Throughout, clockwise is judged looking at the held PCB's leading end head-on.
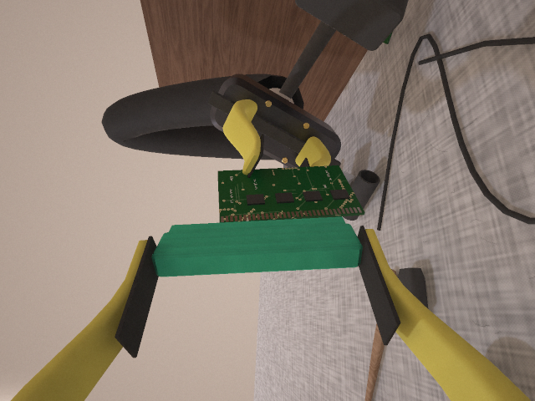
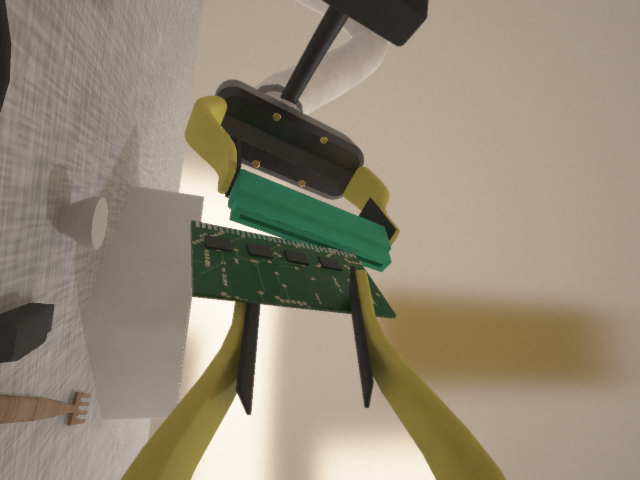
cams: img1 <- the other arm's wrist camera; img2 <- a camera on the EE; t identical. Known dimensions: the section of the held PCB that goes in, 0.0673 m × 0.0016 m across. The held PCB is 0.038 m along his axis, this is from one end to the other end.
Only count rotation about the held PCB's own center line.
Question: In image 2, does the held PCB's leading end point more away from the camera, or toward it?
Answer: Away

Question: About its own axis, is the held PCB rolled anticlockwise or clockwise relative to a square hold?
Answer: Anticlockwise

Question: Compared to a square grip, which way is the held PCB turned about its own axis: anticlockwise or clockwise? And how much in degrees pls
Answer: 26 degrees anticlockwise
